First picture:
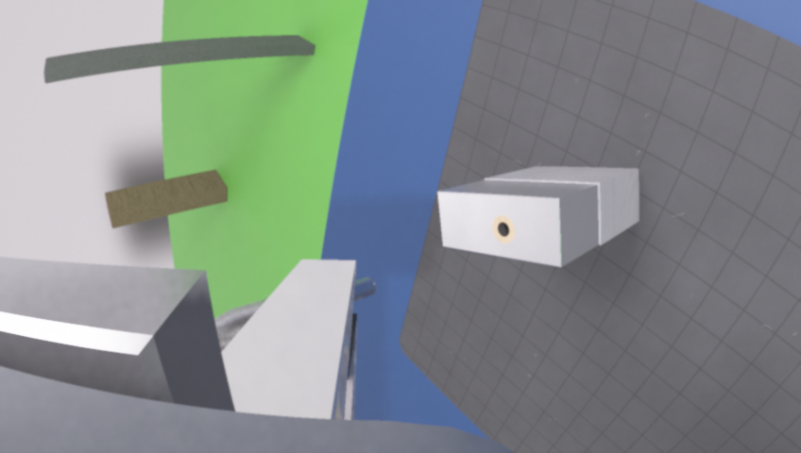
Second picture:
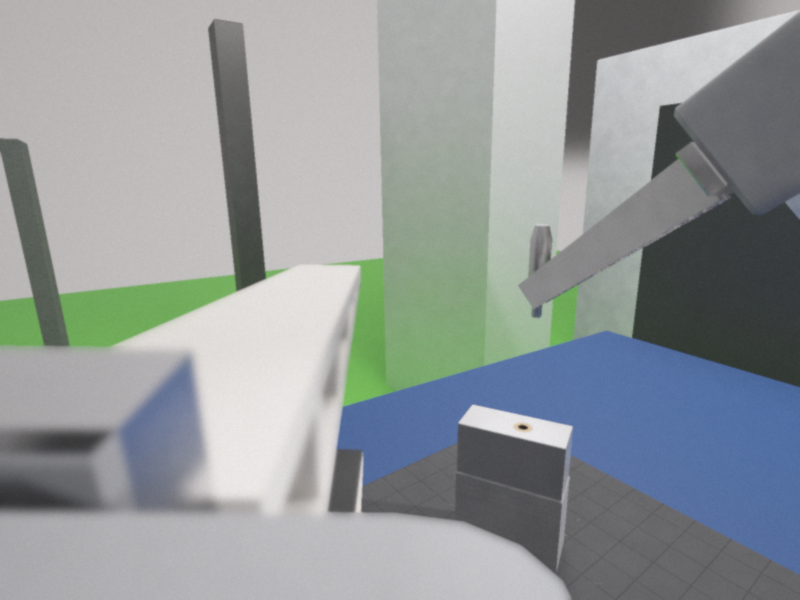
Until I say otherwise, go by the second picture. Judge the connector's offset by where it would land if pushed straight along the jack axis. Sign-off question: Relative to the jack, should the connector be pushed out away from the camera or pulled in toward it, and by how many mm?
Out away from the camera, 1 mm

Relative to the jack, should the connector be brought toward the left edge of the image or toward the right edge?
It should be brought toward the left edge.

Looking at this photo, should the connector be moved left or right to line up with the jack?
It should be moved left.

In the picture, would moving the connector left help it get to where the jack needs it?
Yes
